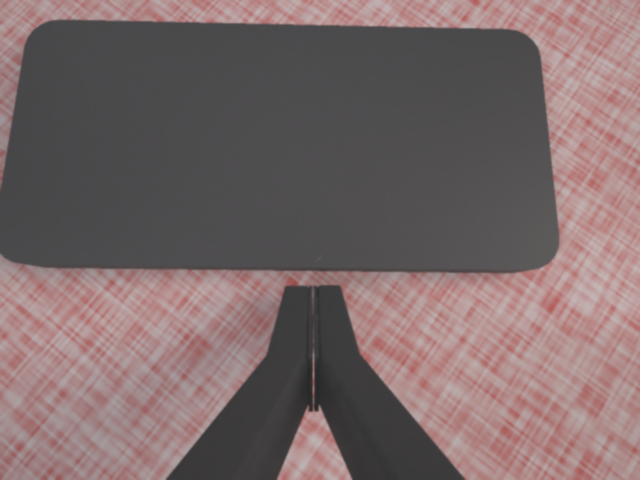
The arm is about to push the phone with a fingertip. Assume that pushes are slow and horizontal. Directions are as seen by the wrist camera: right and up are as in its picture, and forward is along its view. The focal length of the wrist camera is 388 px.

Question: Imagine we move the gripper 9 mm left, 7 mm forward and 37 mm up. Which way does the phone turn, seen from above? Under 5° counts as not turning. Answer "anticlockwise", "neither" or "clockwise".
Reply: neither
